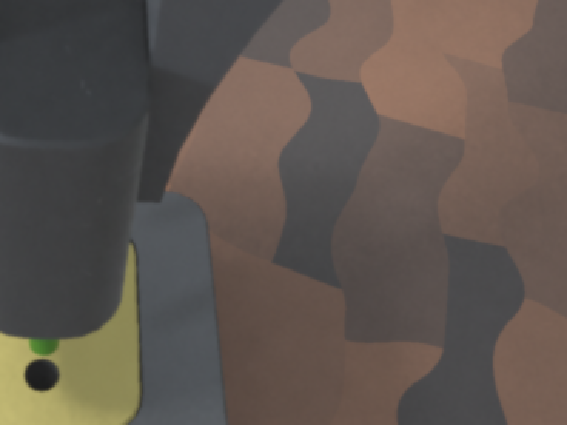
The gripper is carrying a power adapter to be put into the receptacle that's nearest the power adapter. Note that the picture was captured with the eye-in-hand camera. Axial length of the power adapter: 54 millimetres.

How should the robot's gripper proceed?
It's lined up and straight, so push it straight in.
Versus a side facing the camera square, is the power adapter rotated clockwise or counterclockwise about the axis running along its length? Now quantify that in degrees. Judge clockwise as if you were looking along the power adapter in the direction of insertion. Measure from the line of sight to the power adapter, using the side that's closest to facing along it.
0 degrees
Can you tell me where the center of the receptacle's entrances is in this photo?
[43, 317]
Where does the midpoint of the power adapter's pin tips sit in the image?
[45, 285]
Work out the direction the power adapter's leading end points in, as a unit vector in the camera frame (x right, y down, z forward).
[-0.06, 0.67, 0.74]
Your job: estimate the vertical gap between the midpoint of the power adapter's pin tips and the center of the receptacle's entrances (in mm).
9.3 mm
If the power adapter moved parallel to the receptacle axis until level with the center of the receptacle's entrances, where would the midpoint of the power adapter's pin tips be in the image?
[44, 316]
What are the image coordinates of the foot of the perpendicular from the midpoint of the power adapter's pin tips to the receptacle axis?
[44, 286]
